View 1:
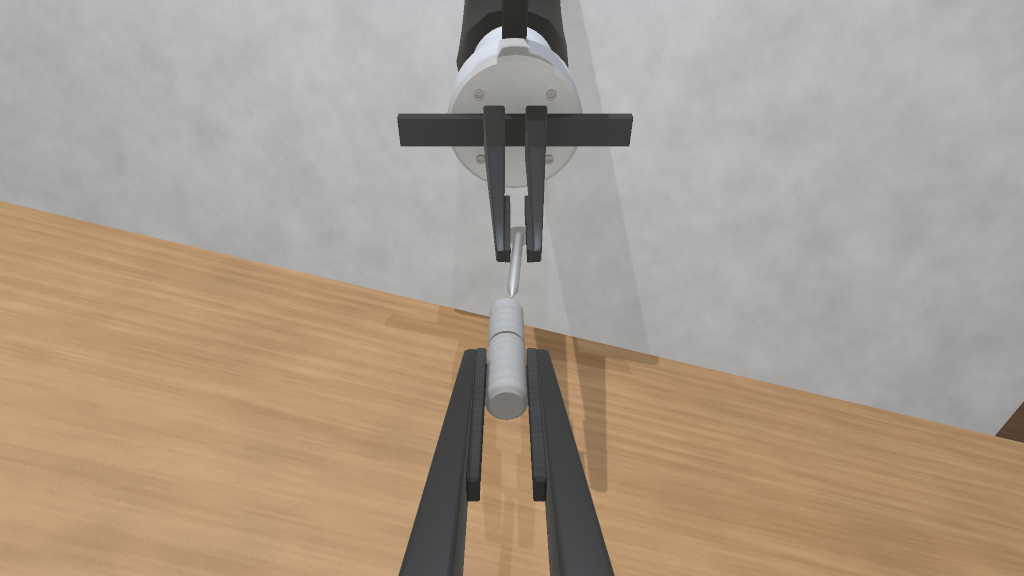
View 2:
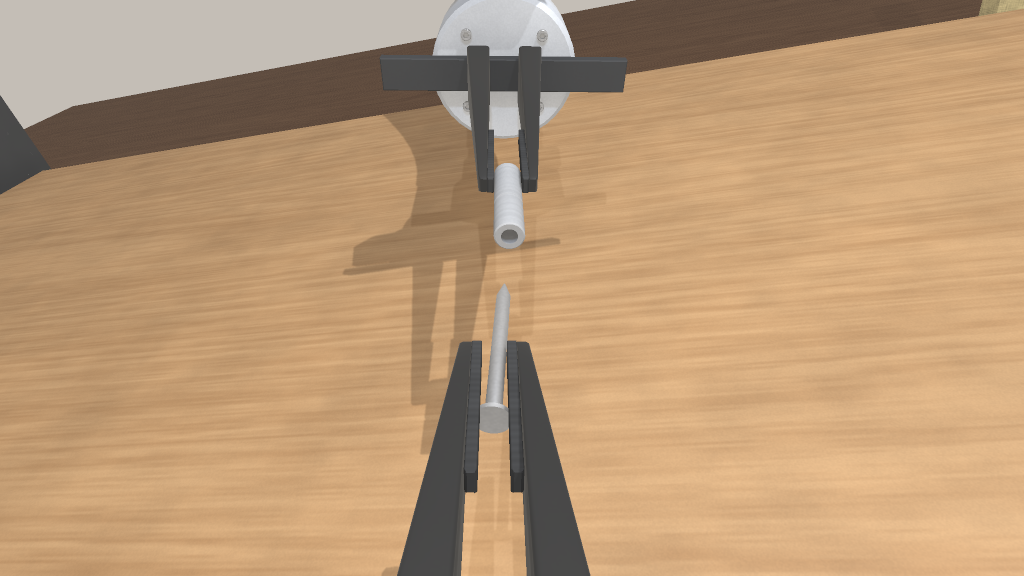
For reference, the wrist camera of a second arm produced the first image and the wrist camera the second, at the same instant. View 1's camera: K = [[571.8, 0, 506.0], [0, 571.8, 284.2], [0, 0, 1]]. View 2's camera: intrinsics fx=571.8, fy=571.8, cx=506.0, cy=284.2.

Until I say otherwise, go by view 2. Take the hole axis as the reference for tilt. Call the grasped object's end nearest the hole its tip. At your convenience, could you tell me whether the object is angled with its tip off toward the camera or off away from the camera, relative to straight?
Away

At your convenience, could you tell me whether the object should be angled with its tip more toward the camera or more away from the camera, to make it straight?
Toward

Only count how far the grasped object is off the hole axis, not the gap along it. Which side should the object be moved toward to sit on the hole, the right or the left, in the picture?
right

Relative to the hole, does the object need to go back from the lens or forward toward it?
Forward toward the lens, 4.2 mm.

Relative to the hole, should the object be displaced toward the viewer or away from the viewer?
Toward the viewer

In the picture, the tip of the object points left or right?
right

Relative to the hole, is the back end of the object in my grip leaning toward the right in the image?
No

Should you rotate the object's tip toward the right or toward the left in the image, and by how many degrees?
Toward the left, 4°
